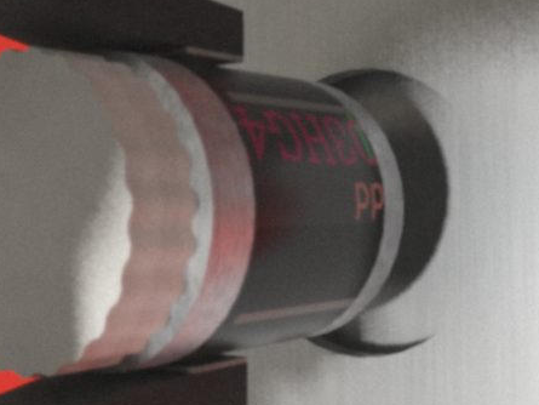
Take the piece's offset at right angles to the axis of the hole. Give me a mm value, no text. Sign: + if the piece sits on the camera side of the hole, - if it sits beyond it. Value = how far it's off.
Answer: -8.6

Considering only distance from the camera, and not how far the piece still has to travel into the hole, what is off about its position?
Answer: It is too far from the camera

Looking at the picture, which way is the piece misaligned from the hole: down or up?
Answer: Up

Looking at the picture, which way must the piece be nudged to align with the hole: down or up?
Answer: Down

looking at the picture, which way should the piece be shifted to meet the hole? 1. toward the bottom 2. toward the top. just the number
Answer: 1
